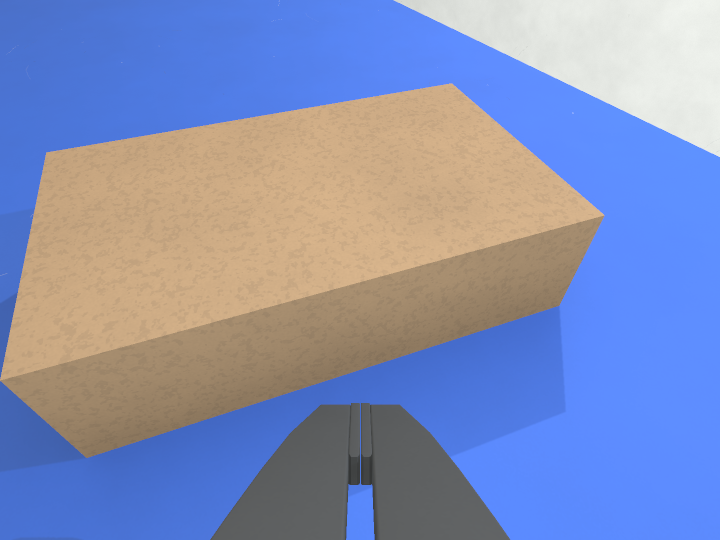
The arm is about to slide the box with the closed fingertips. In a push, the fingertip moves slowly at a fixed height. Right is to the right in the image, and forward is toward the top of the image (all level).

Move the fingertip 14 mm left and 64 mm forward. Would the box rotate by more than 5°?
No

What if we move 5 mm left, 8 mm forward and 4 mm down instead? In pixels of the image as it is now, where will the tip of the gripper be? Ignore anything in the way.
[341, 390]

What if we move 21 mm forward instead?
[360, 340]

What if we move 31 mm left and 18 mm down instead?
[240, 447]

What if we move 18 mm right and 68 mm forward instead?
[415, 223]

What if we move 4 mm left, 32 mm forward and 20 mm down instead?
[348, 346]

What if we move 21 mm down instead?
[360, 451]
